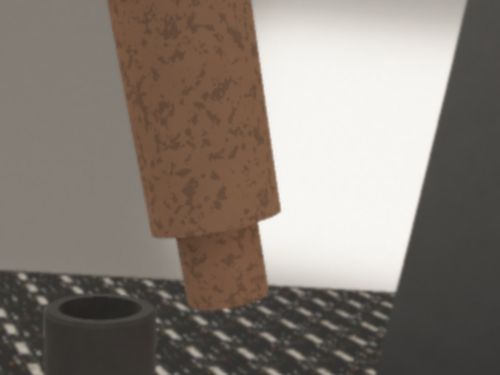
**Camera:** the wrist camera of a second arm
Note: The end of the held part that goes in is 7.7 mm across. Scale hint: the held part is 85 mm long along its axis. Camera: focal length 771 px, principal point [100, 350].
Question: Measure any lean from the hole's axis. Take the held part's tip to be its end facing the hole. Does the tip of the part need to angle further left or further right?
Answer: Further left

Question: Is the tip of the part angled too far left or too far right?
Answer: Too far right

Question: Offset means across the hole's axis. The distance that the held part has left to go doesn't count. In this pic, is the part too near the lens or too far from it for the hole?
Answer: Too near

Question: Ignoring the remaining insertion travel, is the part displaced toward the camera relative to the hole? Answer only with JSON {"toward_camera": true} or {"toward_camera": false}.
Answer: {"toward_camera": true}

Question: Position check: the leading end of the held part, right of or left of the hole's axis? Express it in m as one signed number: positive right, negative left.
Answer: 0.0126

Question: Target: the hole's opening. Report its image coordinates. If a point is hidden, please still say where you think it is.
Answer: [99, 307]

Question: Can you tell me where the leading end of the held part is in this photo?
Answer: [228, 298]

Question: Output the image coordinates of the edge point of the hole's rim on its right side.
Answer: [141, 308]

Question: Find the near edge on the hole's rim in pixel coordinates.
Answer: [96, 319]

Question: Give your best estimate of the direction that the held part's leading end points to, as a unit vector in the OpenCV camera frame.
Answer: [0.20, 0.94, 0.26]

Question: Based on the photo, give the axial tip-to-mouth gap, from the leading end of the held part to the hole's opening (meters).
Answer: 0.0023 m

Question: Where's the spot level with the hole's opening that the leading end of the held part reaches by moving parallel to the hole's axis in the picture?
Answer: [227, 321]
